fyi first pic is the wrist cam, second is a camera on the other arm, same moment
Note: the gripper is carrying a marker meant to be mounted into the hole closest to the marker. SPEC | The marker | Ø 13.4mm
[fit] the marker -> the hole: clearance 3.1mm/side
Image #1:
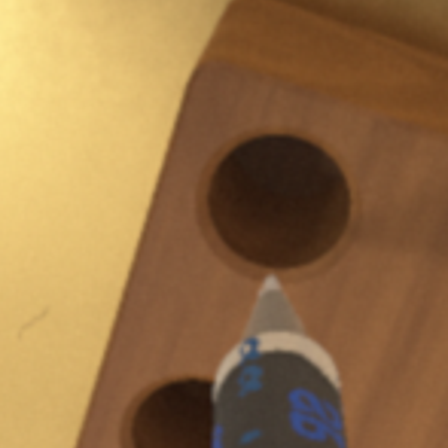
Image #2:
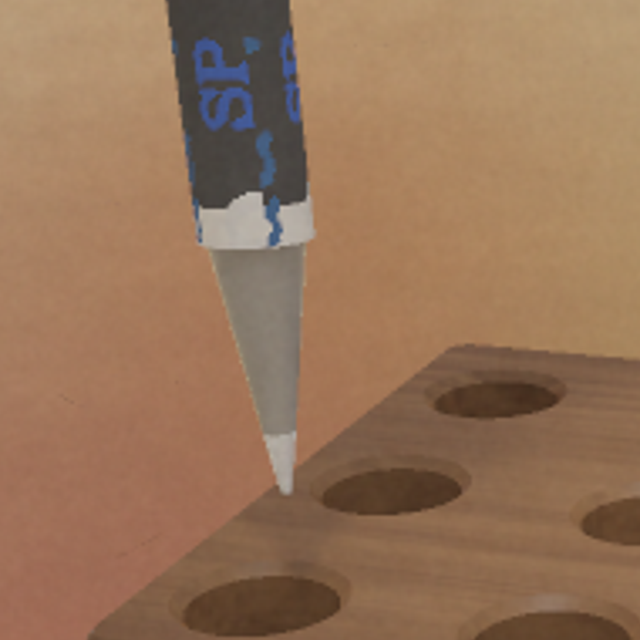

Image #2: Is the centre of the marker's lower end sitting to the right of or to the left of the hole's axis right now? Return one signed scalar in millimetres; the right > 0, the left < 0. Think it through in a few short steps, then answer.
Leading end at (286, 492), hole at (260, 597)
Gap along the axis ≈ 13.9 mm
Pushed straight in, it lands at (299, 595)
Its miss has a component of 38.7 px to the right
Scale that way ≈ 8.13 px/mm
Offset = 38.7 / 8.13 = 4.8 mm
=> 4.8
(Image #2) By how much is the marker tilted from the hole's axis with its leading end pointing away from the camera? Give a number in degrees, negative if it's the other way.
-6
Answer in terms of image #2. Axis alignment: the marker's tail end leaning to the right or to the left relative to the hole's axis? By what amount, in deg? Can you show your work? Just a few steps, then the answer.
Leading end at (286, 492)
50 mm back along its center line: (234, 58)
If it were straight, that would be at (232, 65)
The difference has a component of 4.0 px to the right
At about 9.21 px/mm, that's 4.0 / 9.21 = 0.4 mm
Its tail end leans asin(0.4 / 50) = 0° that way
=> 0°
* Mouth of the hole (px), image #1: (278, 206)
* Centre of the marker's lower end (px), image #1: (271, 280)
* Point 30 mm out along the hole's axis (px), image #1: (256, 297)
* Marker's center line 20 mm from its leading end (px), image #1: (275, 348)
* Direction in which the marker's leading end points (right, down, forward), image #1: [0.09, -0.34, 0.93]
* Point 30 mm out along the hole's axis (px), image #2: (229, 365)
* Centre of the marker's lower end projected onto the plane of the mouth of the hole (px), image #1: (280, 240)
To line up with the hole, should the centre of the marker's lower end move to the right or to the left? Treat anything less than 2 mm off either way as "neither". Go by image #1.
neither
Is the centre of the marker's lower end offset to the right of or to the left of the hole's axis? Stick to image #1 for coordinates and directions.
Right
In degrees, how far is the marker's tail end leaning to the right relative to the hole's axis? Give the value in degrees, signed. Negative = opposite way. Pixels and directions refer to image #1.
6
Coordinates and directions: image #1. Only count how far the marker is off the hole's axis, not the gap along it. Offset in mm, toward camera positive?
-4.6 mm
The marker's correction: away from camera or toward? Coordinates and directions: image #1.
Toward the camera.
